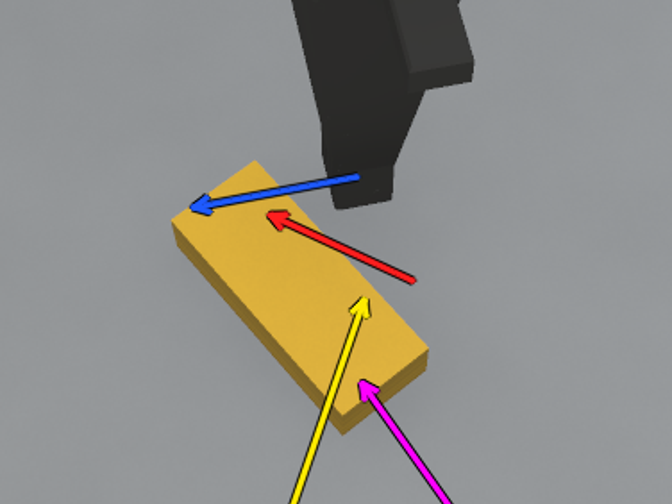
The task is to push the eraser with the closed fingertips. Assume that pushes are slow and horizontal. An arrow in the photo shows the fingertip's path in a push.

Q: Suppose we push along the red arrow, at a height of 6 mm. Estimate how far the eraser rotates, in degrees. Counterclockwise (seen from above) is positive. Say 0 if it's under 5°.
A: 9

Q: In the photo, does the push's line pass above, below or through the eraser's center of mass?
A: Above it

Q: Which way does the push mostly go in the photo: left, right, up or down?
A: left
